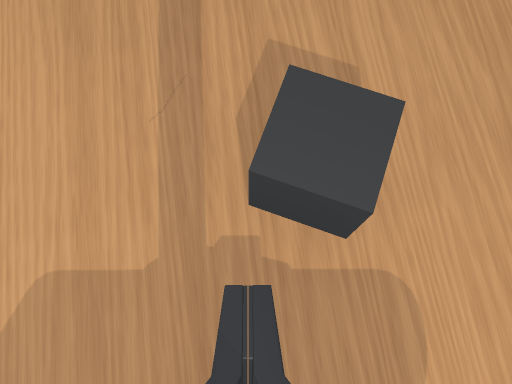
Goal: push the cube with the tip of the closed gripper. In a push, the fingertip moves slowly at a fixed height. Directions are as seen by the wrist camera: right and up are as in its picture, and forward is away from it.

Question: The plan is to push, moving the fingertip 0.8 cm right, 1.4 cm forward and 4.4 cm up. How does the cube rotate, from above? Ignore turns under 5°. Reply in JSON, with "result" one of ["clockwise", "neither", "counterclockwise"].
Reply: {"result": "clockwise"}
